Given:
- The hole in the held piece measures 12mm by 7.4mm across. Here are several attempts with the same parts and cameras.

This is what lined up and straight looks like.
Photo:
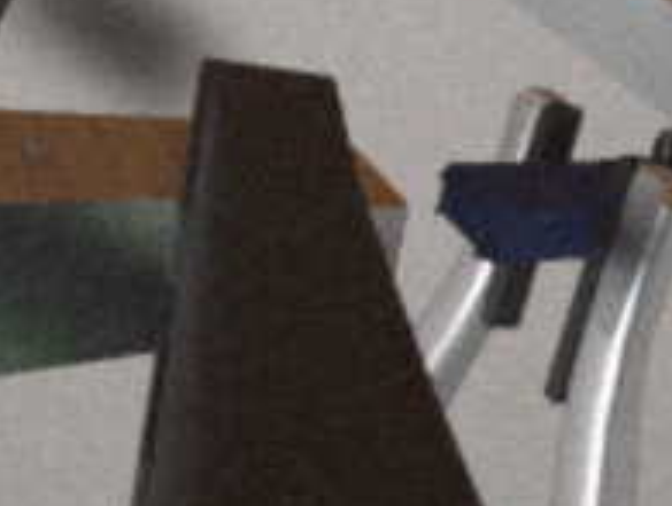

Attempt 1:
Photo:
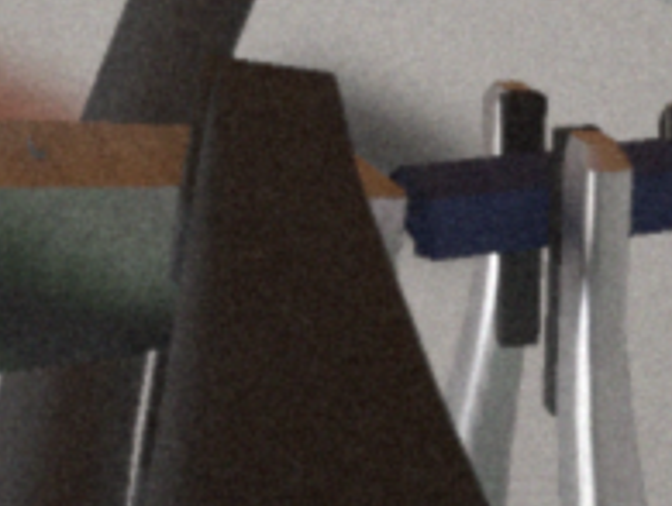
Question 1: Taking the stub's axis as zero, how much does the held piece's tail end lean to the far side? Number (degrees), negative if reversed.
-16
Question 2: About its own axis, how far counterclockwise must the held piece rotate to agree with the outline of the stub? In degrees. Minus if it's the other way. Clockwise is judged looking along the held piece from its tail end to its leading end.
3
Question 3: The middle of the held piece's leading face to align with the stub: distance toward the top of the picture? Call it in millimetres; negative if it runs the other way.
0
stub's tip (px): (401,213)
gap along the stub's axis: 4 mm

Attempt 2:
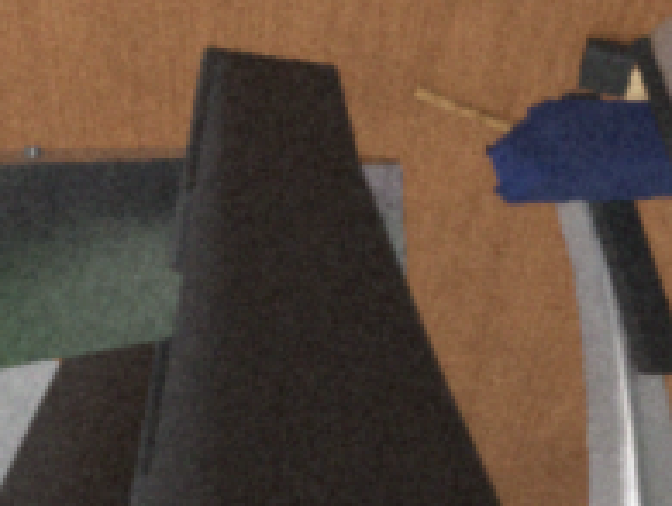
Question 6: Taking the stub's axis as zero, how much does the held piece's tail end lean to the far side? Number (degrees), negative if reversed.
-1
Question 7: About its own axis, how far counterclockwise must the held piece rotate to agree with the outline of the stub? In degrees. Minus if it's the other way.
27
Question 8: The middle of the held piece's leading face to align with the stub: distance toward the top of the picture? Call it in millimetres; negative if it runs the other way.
5
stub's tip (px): (514,153)
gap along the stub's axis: 10 mm

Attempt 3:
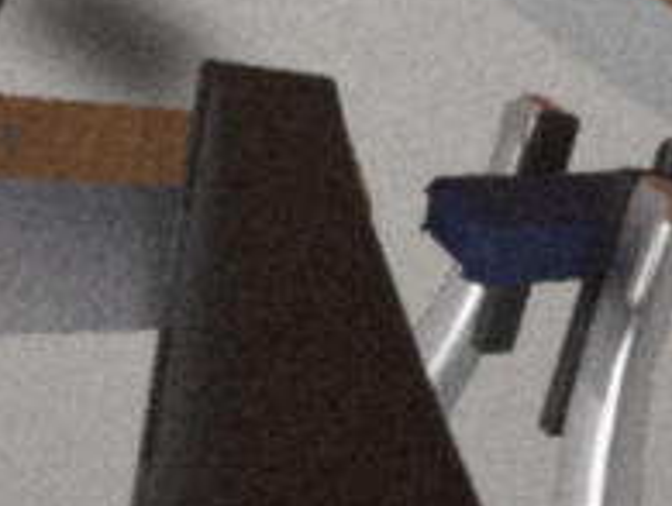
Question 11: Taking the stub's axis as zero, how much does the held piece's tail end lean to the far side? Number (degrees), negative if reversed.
18
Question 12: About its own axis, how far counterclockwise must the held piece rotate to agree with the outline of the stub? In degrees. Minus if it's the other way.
1
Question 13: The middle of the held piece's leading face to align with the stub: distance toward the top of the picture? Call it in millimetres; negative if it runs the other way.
-2
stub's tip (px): (444,229)
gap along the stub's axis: 9 mm

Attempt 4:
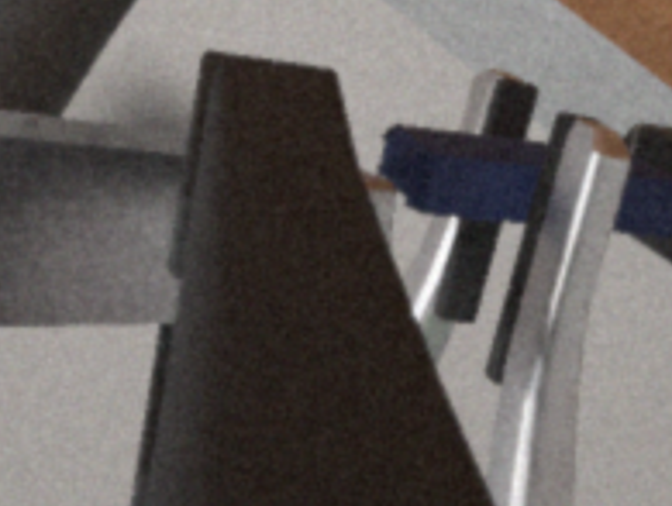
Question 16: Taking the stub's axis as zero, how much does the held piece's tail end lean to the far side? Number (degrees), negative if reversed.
1
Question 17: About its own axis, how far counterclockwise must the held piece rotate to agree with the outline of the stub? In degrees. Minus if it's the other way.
-10
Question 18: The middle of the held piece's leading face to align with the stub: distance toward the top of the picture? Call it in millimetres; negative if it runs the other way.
7
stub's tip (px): (395,165)
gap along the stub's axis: 5 mm
